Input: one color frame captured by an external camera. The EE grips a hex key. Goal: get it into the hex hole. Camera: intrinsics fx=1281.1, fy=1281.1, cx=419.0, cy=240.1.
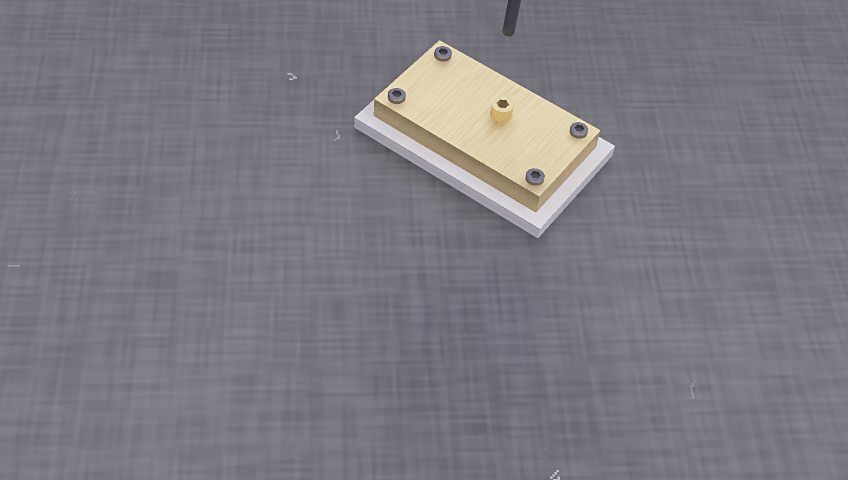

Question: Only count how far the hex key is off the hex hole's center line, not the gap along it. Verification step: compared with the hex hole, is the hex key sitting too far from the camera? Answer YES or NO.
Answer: YES

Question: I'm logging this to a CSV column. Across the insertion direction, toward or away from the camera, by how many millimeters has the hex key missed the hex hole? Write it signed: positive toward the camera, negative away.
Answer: -4.2

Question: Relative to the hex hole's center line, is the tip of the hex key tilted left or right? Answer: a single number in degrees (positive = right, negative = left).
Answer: -2

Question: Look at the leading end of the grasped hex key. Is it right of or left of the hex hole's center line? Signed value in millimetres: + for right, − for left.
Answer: -1.9

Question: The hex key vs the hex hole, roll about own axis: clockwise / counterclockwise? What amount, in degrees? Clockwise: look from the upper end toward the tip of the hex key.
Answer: Can't tell exactly from this view: somewhere between 4° clockwise and 24° counterclockwise. I'd look again from closer, or from another side.
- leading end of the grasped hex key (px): (508, 33)
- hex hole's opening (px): (502, 103)
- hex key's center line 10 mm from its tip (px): (512, 10)
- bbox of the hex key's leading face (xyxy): [502, 29, 513, 37]
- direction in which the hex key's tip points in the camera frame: [-0.09, 0.59, 0.80]
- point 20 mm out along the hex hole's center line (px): (509, 61)
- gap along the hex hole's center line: 28.6 mm
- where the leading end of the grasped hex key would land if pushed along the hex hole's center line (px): (498, 94)
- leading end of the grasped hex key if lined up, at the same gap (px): (512, 42)
